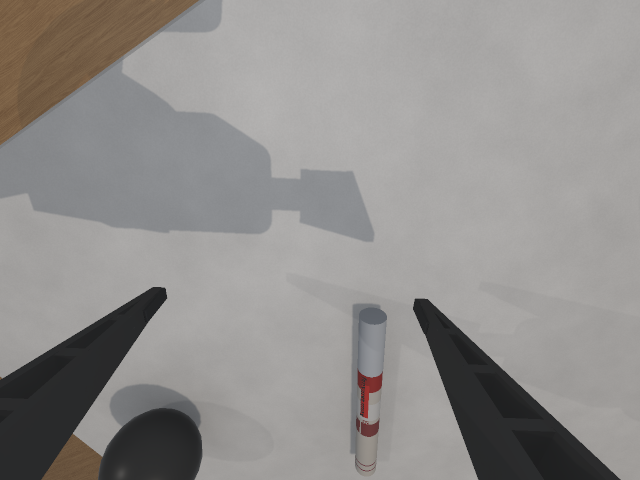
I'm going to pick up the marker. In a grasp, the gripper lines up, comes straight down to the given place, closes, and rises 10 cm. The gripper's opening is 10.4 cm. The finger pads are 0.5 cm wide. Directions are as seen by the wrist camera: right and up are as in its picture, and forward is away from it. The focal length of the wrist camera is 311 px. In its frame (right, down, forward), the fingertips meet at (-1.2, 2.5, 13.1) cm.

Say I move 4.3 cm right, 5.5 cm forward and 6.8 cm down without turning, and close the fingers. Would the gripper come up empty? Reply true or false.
true

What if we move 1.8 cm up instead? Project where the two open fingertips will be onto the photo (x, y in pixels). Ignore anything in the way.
(166, 250) and (413, 261)
